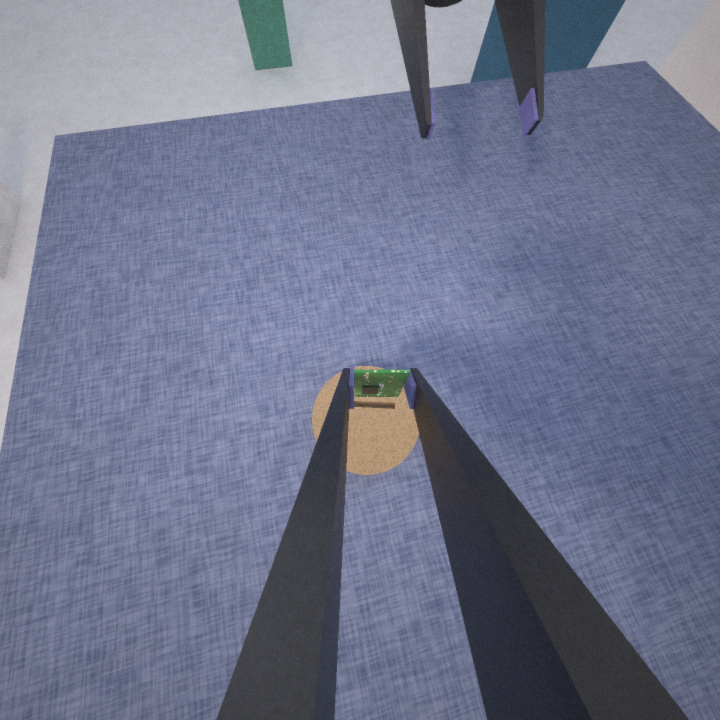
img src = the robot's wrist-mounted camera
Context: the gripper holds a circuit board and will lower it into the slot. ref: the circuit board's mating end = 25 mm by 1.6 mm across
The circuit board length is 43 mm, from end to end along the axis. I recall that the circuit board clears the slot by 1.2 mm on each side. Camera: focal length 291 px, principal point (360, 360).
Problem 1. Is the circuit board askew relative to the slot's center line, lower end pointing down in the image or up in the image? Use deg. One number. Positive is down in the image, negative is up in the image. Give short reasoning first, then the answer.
Lower end at (376, 395)
30 mm back along its center line: (380, 380)
If it were straight, that would be at (381, 380)
The difference has a component of 0.4 px up in the image
At about 1.98 px/mm, that's 0.4 / 1.98 = 0.2 mm
Its tail end leans asin(0.2 / 30) = 0° that way
Answer: 0
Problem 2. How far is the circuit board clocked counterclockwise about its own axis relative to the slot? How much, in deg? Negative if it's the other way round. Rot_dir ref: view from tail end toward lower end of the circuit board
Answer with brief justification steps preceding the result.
Across its lower end, its midline runs from (355, 395) to (398, 395)
Matched to the slot, that would run from (355, 394) to (398, 396)
So it's rolled about 2° counterclockwise
Answer: 2
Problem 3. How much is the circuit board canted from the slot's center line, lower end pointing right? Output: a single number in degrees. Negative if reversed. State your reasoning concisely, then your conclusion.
Lower end at (376, 395)
30 mm back along its center line: (380, 380)
If it were straight, that would be at (381, 380)
The difference has a component of 1.5 px left
At about 2.06 px/mm, that's 1.5 / 2.06 = 0.7 mm
Its tail end leans asin(0.7 / 30) = 1° that way, so its lower end points right
Answer: 1
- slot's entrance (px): (374, 404)
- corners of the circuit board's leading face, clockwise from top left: (355, 394), (398, 394), (398, 397), (355, 397)
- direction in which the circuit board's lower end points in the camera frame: [0.00, 0.36, 0.93]
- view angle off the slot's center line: 13°
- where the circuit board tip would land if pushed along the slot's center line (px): (374, 404)
